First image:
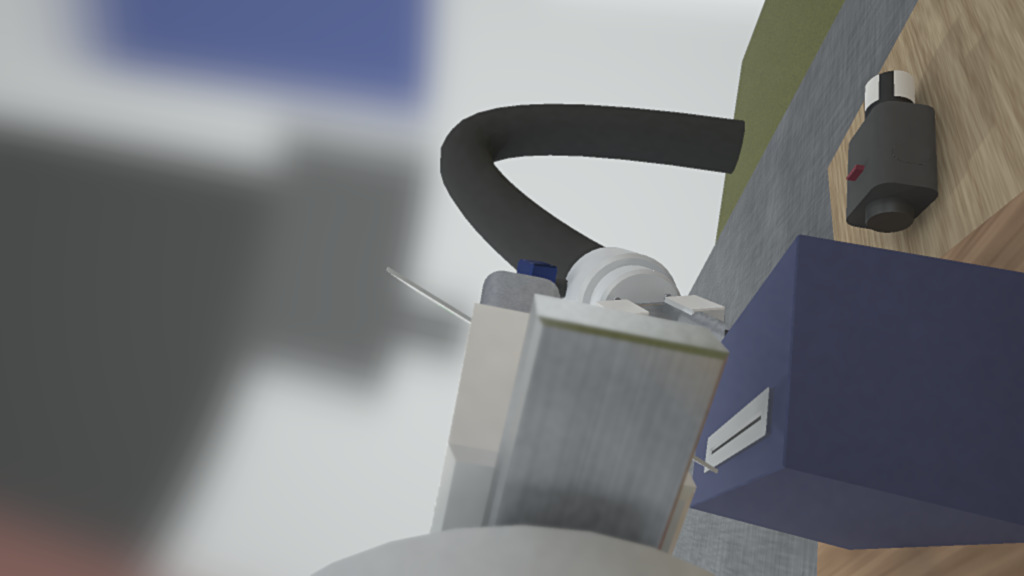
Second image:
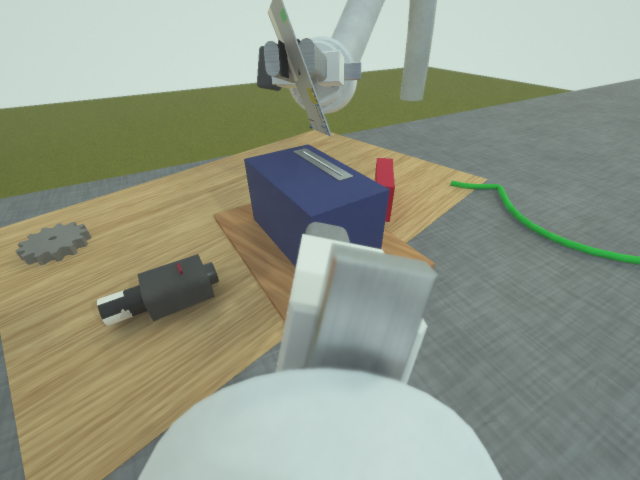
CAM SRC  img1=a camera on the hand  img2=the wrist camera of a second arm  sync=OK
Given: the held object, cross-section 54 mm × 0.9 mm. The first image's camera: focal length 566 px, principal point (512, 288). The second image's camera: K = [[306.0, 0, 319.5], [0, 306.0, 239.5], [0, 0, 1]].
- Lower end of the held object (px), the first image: (678, 449)
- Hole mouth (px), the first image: (731, 436)
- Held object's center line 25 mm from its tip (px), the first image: (598, 400)
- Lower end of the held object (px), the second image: (321, 132)
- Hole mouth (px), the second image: (320, 162)
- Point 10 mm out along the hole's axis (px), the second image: (320, 149)
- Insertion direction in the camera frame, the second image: [0.01, 0.80, 0.60]
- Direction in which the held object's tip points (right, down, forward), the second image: [0.37, 0.80, 0.48]
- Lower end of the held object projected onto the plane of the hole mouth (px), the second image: (321, 153)
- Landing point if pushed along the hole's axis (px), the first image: (742, 465)
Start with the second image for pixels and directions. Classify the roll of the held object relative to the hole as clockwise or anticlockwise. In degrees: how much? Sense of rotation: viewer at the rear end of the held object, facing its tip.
Clockwise, 16 degrees
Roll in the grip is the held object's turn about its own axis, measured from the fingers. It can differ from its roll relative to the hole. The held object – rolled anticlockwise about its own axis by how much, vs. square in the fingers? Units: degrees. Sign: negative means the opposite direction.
24
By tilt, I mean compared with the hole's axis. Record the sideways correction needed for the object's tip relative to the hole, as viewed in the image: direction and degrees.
Left, 21°
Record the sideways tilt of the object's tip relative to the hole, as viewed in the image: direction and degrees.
Right, 21°
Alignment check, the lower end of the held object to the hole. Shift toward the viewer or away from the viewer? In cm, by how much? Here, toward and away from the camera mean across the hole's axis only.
Toward, 1.81 cm
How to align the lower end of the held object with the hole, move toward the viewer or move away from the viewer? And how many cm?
Toward, 1.81 cm
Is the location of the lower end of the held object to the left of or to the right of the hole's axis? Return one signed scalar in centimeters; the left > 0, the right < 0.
-0.10
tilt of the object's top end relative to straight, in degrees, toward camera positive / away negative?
-6°
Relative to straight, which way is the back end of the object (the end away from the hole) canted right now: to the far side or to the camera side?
Far side
